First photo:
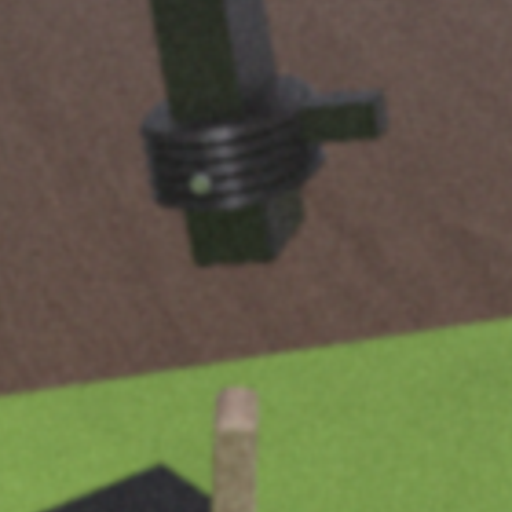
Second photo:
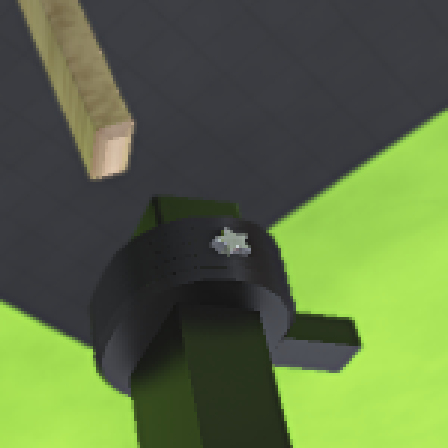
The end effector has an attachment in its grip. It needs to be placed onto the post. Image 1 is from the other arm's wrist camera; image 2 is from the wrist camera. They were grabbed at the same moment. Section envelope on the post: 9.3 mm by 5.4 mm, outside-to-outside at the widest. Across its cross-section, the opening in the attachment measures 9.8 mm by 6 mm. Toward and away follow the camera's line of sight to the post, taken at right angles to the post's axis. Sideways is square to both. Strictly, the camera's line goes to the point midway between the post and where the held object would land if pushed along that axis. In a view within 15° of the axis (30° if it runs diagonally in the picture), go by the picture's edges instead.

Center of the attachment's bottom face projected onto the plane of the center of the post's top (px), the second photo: [125, 138]
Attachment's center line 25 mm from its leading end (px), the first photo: [216, 50]
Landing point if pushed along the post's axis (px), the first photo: [247, 390]
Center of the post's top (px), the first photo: [236, 401]
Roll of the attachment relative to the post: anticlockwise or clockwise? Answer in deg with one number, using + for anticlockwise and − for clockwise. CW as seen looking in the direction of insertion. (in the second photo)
-16
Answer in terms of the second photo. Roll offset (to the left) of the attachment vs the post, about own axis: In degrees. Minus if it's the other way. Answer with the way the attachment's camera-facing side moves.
-16
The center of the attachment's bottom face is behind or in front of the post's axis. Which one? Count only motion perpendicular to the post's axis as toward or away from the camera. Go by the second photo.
In front
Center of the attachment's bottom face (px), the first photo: [251, 242]
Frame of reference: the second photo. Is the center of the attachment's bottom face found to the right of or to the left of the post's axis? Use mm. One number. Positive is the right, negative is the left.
2.3
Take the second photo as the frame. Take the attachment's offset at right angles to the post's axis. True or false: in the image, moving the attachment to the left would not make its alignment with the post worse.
True
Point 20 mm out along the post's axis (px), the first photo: [240, 256]
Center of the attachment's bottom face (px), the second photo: [171, 242]
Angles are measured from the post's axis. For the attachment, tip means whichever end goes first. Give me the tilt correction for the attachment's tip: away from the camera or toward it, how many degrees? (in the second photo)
Toward the camera, 9°
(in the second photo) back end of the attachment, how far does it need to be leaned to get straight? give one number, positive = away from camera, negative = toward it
+9°
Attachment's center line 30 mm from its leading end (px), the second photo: [204, 421]
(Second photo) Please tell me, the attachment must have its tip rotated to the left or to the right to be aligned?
To the left.
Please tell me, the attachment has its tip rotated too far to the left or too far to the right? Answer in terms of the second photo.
Too far to the right.
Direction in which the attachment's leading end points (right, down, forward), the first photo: [0.15, 0.96, 0.23]
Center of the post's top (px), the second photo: [113, 157]
